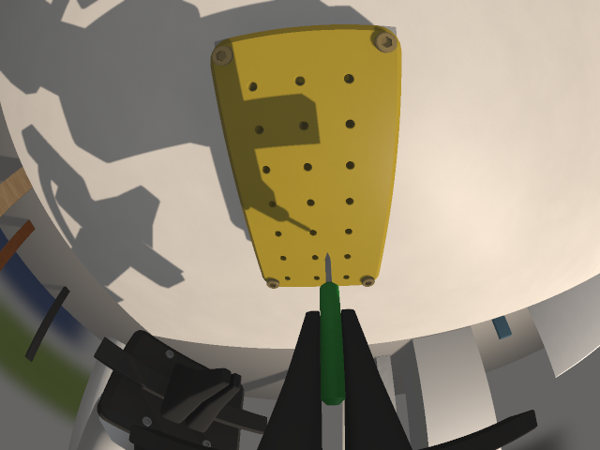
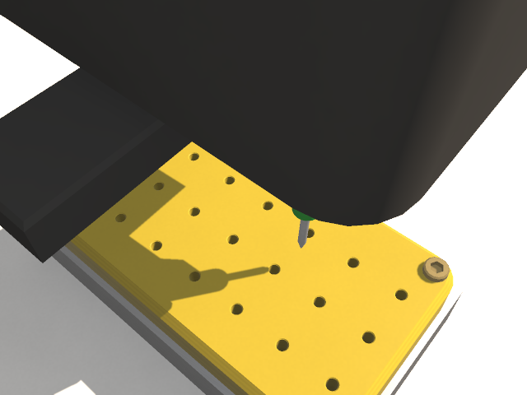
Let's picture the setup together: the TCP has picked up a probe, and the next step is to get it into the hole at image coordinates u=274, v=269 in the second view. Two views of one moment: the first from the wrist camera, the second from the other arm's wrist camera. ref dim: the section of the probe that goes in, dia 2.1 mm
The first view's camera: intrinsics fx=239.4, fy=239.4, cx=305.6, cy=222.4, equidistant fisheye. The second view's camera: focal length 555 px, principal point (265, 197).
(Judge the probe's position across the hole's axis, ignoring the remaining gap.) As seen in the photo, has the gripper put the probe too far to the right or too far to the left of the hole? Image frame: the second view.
It has put it too far to the right.
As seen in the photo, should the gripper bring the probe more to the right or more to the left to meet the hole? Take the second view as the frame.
It should bring it more to the left.
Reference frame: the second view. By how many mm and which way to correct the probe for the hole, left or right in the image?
6.5 mm left
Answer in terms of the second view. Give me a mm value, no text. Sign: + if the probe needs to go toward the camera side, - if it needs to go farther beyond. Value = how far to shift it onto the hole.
1.9
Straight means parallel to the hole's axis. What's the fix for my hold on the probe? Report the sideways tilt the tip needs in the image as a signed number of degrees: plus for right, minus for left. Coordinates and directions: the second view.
3°
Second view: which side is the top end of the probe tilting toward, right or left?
right
